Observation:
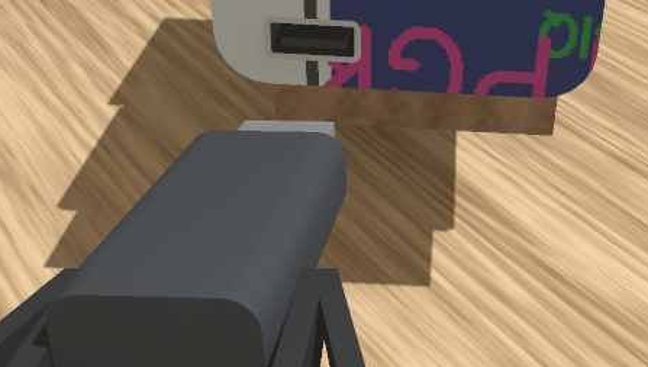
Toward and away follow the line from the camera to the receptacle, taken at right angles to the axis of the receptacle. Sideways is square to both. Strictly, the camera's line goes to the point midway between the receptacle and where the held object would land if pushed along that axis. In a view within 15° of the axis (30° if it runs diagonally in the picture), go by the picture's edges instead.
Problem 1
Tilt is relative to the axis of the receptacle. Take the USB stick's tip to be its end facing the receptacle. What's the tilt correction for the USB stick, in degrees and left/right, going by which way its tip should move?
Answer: 5.9° left

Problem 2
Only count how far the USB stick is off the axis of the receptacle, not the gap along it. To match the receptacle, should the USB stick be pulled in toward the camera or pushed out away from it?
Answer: Pulled in

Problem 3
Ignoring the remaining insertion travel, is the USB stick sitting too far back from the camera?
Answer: Yes.

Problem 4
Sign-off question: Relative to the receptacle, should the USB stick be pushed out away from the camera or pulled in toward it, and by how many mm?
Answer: In toward the camera, 4.8 mm

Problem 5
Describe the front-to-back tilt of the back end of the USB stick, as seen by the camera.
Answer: Leaning toward the camera

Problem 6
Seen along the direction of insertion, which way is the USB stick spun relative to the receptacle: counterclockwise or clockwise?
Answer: It's spun counterclockwise.
